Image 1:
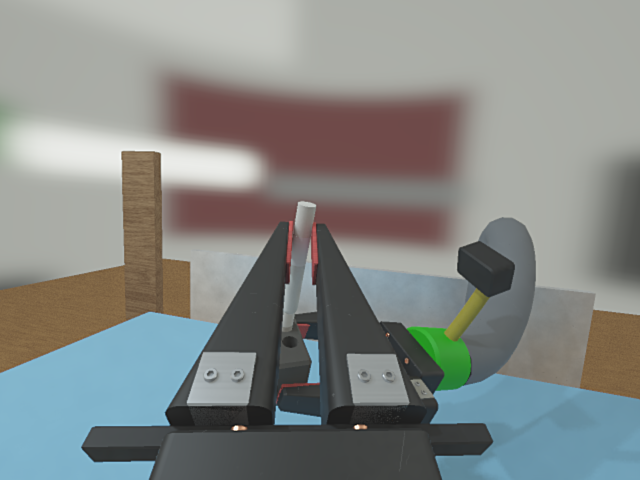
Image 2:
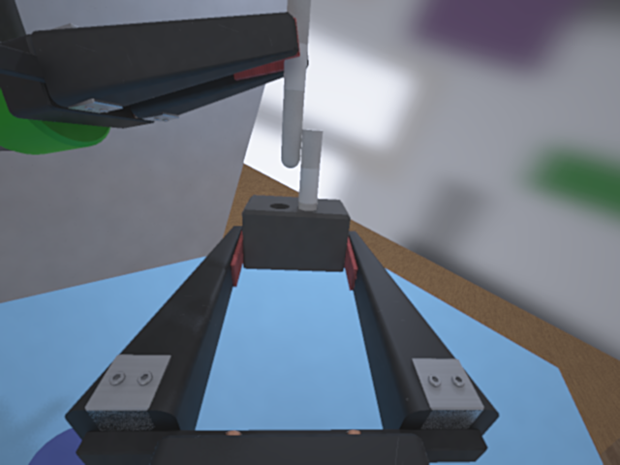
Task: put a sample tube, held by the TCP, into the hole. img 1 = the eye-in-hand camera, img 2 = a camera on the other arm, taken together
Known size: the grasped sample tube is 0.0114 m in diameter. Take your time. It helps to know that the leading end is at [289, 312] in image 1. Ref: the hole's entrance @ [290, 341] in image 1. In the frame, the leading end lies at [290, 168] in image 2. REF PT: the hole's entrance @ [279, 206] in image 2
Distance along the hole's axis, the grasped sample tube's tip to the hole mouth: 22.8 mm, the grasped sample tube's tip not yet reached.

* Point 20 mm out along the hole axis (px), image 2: [280, 173]
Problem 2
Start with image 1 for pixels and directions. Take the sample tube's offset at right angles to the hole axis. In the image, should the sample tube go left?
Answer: No
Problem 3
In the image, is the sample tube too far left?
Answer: Yes
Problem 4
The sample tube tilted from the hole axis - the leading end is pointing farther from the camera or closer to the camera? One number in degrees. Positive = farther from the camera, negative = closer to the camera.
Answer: -1
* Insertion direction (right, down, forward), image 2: [-0.07, 0.92, 0.38]
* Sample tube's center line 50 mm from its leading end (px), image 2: [295, 71]
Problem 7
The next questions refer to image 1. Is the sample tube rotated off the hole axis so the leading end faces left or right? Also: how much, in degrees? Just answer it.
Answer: 0°
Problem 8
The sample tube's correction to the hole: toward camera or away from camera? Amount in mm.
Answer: Toward camera, 4.0 mm.
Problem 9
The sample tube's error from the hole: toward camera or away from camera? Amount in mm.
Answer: Away from camera, 4.0 mm.
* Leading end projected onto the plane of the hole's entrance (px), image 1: [285, 337]
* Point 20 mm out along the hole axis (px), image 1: [293, 320]
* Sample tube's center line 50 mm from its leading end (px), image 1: [299, 250]
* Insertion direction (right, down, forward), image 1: [-0.17, 0.91, 0.37]
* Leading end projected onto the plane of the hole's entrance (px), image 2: [288, 205]
